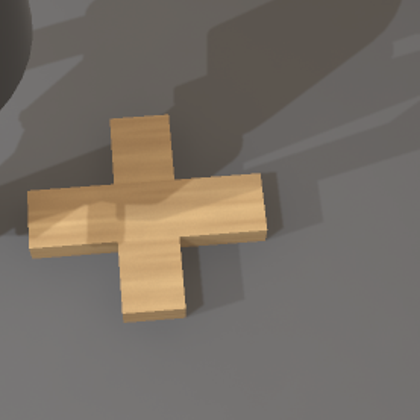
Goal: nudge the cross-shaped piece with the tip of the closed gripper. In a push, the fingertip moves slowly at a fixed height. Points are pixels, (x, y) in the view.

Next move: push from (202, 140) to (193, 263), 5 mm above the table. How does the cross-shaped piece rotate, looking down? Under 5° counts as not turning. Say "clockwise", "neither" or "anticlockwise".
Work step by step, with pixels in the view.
In the view, it goes mostly down.
The center of mass is at (146, 215).
The push's line passes right of the center of mass.
Pushing down, right of the center of mass, turns it clockwise.
Answer: clockwise
